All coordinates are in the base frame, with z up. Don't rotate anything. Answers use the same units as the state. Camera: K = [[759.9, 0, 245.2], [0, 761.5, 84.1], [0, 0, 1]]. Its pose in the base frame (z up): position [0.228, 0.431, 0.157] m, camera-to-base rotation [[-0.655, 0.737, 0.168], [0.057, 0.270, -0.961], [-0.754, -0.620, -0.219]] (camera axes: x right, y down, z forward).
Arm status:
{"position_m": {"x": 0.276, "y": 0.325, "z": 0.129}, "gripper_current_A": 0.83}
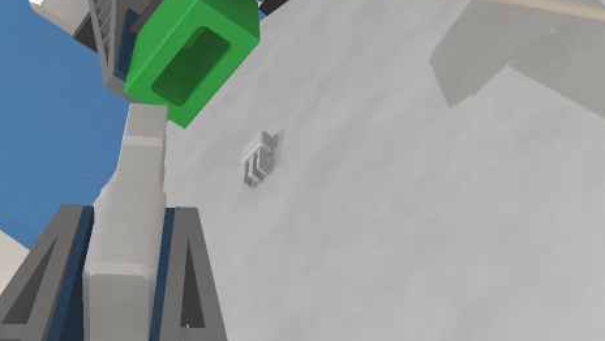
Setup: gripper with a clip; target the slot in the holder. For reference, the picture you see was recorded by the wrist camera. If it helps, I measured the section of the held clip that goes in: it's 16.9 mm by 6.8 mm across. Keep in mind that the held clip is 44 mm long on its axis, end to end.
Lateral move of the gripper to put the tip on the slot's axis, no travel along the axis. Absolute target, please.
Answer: {"x": 0.265, "y": 0.327, "z": 0.129}
